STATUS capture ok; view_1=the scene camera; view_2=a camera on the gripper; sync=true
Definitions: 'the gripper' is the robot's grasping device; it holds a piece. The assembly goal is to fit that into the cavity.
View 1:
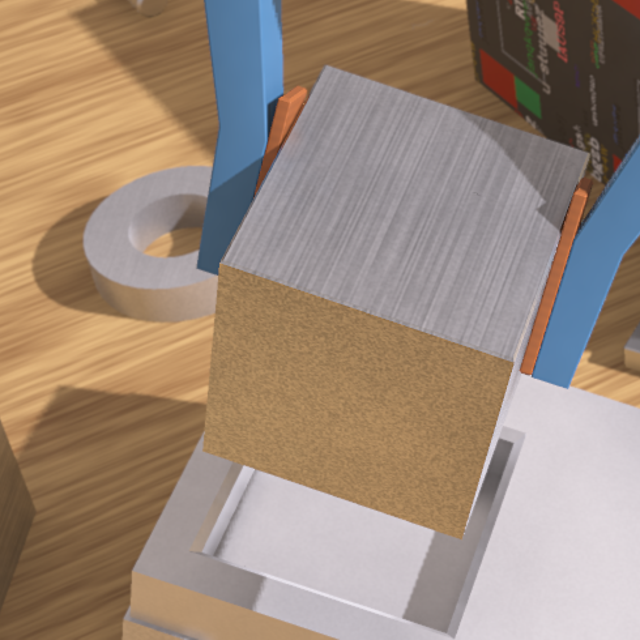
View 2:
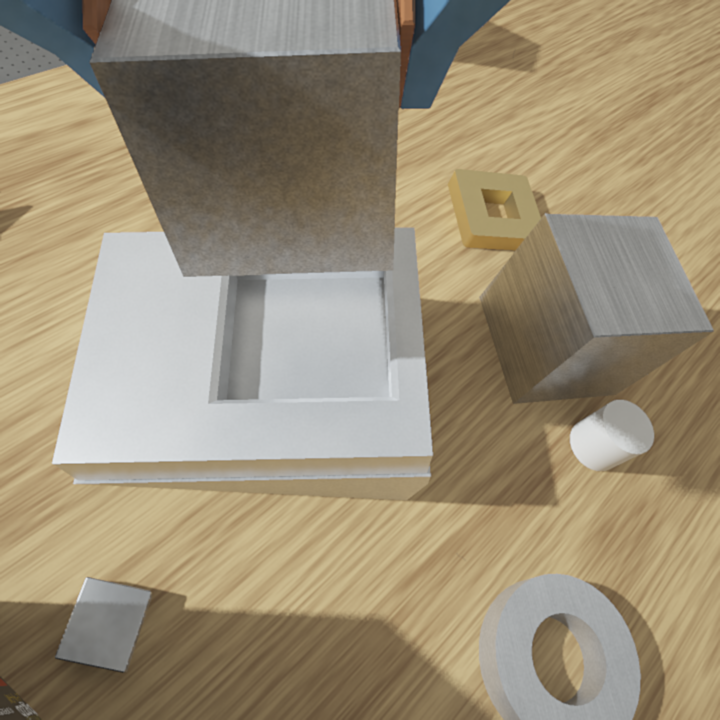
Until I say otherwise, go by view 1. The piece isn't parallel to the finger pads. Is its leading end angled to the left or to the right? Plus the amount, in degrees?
left, 1°

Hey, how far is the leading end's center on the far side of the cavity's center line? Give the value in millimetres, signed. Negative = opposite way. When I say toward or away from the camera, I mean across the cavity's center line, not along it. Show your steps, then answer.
View 1: leading end at (375, 393), cavity at (365, 489)
View 2: leading end at (292, 199), cavity at (305, 320)
Let g be the gap along the axis, d the offset away from view 1's camera, and s the offset to the right in view 1
s ≈ -1.7 mm
In view 1 it looks 18.0 mm out along the axis: 0.6 g + 0.8 d = 18.0
In view 2 it looks 31.1 mm out along the axis: 0.53 g - 0.85 d - 0.01 s = 31.1
Solving: g = 43.0 mm, d = -9.8 mm
Final answer: -9.8

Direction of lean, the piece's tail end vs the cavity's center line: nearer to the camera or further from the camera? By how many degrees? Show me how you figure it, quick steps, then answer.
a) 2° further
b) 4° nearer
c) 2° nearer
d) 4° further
If it were straight, the piece would be seen about 40° from end-on
It's seen about 36° from end-on
Its tail end leans 40 - 36 = 4° nearer to the camera, so its leading end points further from the camera
Final answer: b

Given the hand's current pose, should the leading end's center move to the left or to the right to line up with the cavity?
right
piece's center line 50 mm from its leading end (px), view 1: (410, 222)
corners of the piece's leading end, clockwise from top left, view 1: (297, 259), (534, 339), (461, 541), (202, 452)
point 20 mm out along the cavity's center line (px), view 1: (377, 430)
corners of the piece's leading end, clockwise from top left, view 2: (207, 138), (384, 132), (393, 271), (183, 278)
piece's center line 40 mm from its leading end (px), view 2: (268, 51)
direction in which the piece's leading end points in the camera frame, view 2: [0.03, 0.52, 0.86]
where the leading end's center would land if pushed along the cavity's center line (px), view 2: (306, 293)
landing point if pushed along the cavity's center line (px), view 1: (350, 525)

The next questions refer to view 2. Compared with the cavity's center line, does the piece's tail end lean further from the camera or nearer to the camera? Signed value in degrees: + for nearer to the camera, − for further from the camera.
-4
